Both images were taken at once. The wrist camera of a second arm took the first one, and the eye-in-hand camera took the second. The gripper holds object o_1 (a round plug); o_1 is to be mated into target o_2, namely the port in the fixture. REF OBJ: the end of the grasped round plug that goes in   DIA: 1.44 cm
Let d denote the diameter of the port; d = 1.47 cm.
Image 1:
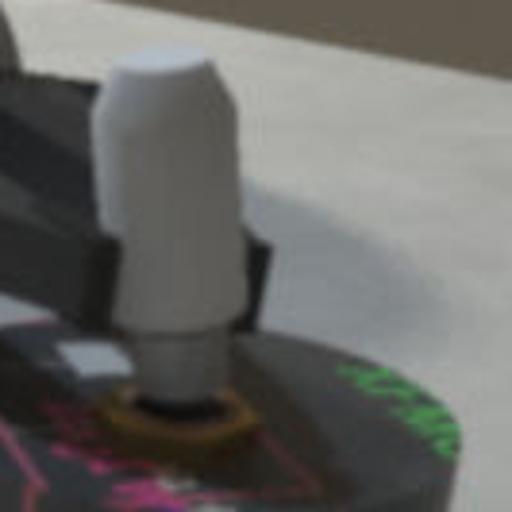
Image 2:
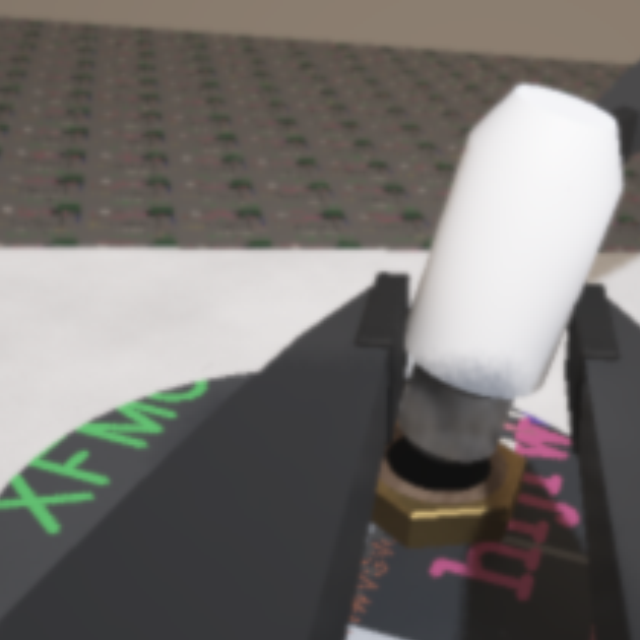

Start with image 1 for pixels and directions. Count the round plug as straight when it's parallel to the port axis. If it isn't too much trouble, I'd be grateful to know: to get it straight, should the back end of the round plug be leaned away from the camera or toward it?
Away

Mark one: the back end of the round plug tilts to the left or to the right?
left

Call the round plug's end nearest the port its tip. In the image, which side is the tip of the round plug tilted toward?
Right

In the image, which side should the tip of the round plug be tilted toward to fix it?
Left
